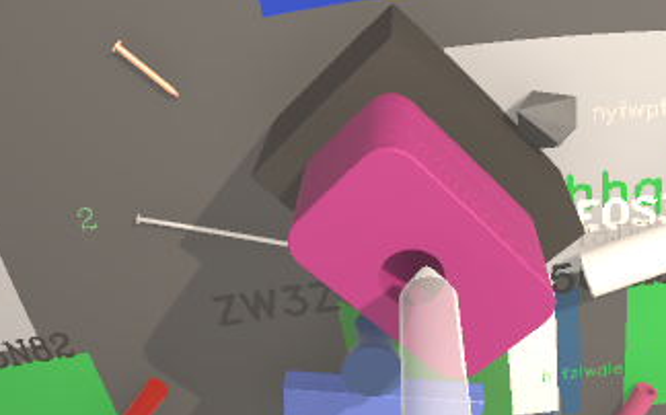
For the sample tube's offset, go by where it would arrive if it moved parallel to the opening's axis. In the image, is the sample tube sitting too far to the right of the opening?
Yes

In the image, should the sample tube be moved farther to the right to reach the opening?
No

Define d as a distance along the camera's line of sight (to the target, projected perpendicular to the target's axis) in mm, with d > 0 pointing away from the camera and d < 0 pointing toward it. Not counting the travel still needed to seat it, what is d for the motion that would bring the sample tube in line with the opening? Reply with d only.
3

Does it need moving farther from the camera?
Yes.

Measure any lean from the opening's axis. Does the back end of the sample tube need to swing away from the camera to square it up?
No
